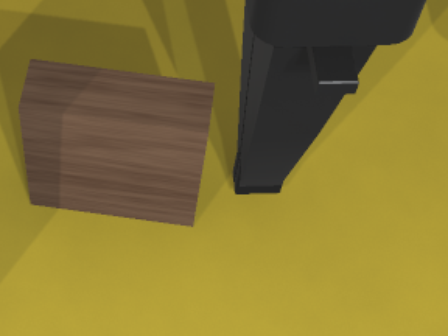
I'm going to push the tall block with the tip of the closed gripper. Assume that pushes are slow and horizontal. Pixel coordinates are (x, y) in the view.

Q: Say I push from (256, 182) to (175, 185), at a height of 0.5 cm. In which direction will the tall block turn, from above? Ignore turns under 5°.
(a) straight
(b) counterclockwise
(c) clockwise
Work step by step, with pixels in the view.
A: In the view, it goes mostly left.
The center of mass is at (116, 147). Projected to the push's height, it's at (115, 186).
The push's line passes through the center of mass.
Pushing left, through the center of mass, slides it with almost no turn.
Answer: a
